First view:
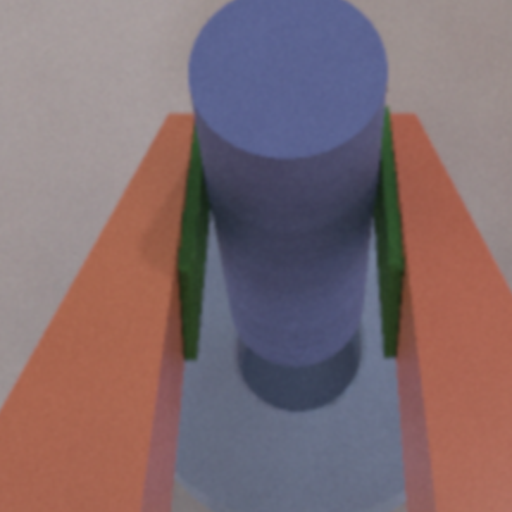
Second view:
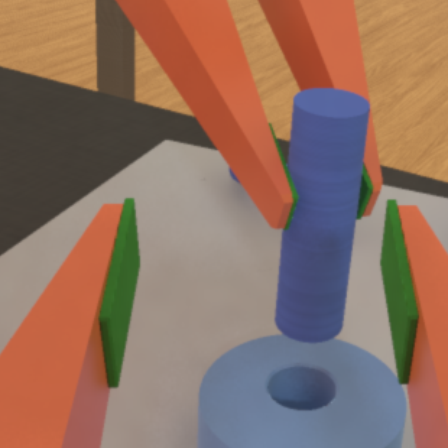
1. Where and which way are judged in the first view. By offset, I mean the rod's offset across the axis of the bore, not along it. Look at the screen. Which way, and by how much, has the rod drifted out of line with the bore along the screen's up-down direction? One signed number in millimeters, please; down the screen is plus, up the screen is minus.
-1 mm
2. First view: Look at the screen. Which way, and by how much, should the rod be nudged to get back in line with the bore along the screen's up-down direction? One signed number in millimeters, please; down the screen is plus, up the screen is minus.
+1 mm
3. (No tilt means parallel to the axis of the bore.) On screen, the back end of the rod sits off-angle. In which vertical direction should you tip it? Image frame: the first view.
Down
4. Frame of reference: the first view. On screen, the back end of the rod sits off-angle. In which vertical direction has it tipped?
Up
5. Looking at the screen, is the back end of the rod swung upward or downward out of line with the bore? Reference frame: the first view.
upward
